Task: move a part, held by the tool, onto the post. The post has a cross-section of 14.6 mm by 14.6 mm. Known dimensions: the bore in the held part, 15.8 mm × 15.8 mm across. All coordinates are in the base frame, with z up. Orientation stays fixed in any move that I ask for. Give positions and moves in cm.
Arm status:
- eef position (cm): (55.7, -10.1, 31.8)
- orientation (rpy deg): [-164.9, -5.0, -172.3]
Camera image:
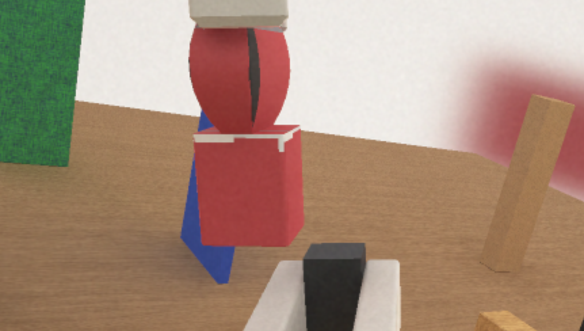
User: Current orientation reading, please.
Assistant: [-164.9, -5.0, -172.3]
